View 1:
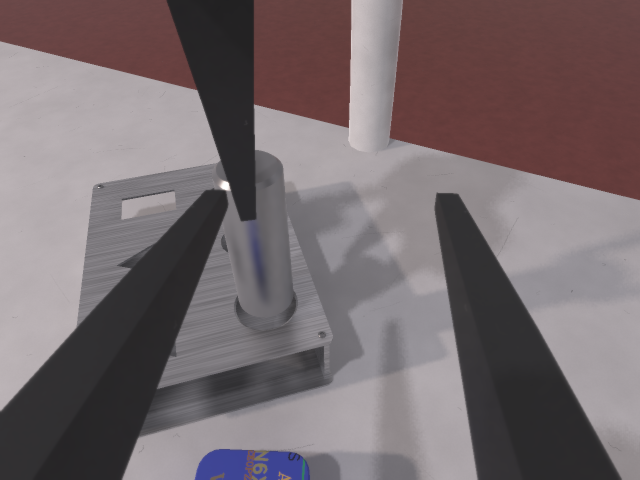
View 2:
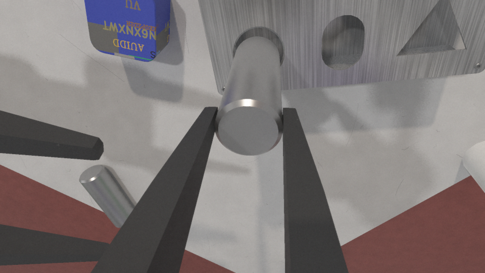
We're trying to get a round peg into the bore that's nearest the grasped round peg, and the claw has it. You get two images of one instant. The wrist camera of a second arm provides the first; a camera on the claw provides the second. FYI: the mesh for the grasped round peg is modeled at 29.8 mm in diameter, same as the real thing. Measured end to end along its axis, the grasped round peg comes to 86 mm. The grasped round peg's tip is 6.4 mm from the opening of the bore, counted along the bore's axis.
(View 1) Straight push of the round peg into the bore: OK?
Yes. It's lined up and straight, so push it straight in.
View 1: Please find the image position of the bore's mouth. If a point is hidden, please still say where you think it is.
[266, 303]
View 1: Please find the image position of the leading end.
[266, 297]
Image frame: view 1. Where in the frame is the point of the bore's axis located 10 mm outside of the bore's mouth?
[264, 292]
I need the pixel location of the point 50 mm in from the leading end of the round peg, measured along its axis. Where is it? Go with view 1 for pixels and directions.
[256, 230]
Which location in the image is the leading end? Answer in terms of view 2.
[257, 58]
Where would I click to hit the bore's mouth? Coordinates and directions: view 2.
[258, 53]
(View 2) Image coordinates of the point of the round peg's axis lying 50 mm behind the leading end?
[252, 93]
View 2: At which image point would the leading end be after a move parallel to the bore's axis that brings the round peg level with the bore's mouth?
[257, 54]
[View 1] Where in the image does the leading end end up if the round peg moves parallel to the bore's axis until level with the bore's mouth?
[267, 304]
